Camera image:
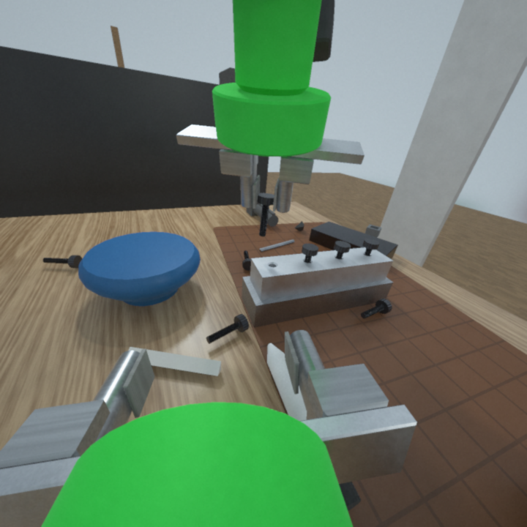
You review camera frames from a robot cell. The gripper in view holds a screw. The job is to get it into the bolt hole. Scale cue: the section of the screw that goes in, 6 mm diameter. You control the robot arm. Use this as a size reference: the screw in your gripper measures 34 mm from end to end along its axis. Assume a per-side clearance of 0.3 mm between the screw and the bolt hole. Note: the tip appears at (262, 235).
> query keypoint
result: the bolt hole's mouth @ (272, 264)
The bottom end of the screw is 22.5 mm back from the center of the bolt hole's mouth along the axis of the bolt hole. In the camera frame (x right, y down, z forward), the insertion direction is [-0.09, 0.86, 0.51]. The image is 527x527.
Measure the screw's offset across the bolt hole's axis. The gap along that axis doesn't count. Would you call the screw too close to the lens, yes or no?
No
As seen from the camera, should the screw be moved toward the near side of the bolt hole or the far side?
near
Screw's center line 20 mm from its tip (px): (264, 212)
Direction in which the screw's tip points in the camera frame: [-0.11, 0.85, 0.51]
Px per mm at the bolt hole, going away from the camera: 0.6
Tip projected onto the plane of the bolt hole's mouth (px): (260, 258)
